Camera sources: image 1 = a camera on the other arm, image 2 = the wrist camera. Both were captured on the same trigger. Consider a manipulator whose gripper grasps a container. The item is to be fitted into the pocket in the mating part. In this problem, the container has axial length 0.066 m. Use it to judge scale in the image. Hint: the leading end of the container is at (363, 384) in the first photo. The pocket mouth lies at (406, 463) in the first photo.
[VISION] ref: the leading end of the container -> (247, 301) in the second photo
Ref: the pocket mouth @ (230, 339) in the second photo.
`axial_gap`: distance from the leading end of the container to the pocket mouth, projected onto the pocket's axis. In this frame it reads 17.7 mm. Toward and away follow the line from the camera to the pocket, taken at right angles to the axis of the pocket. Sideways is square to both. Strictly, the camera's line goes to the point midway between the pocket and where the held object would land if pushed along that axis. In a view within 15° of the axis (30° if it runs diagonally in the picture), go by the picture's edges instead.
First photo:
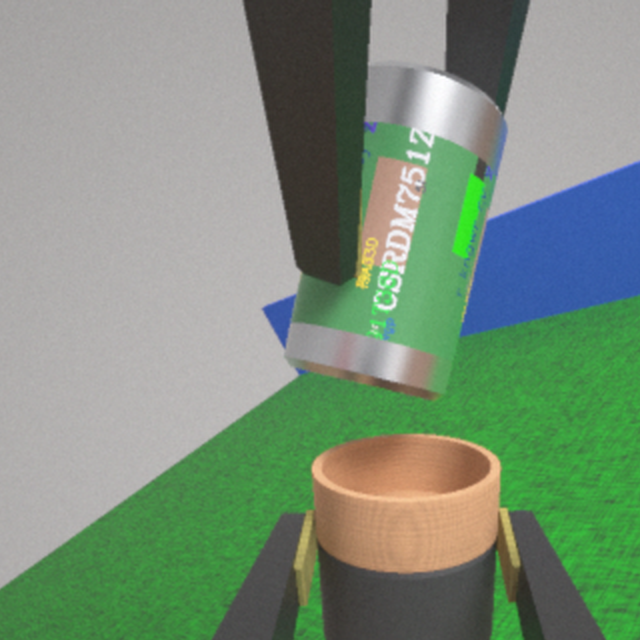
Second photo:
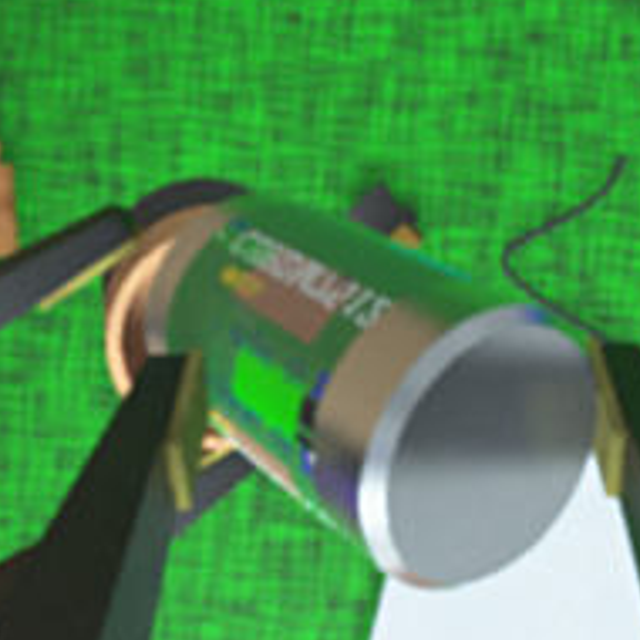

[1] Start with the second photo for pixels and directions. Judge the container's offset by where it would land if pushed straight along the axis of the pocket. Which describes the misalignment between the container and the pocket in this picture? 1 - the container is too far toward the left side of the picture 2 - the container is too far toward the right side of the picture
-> 2
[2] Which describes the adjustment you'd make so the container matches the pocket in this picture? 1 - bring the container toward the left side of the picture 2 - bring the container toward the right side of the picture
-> 1
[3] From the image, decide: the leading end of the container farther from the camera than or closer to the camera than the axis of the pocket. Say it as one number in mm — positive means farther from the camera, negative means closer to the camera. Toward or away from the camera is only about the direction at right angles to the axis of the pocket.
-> -12
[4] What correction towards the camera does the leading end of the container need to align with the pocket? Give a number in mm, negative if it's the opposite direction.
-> -12
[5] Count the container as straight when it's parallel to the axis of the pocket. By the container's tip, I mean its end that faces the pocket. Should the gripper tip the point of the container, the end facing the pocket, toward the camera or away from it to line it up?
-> Away from it
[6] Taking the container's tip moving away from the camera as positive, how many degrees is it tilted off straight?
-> -11°
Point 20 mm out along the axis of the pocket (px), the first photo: (405, 382)
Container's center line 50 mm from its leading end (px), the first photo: (410, 174)
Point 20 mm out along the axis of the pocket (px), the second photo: (246, 377)
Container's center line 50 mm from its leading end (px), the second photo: (423, 412)
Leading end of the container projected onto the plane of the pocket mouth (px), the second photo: (233, 274)
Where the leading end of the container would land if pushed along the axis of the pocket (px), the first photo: (366, 452)
